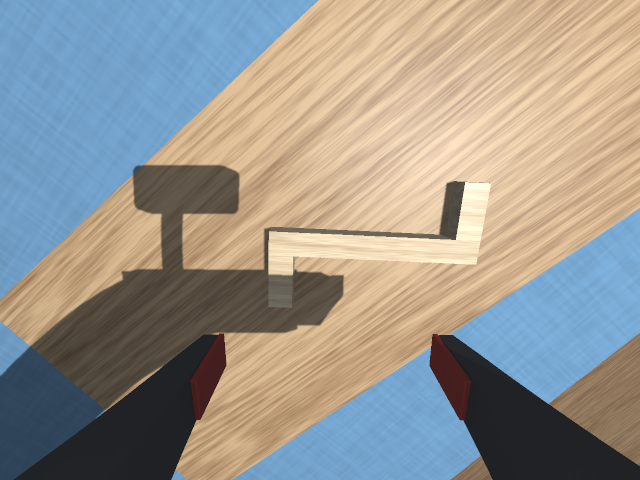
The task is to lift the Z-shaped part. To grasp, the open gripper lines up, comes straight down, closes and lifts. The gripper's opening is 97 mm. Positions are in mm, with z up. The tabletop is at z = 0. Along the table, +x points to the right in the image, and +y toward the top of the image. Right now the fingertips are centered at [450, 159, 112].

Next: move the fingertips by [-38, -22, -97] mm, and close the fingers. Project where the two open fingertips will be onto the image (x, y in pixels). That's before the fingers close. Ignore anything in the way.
[218, 301] and [337, 301]

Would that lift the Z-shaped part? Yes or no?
Yes
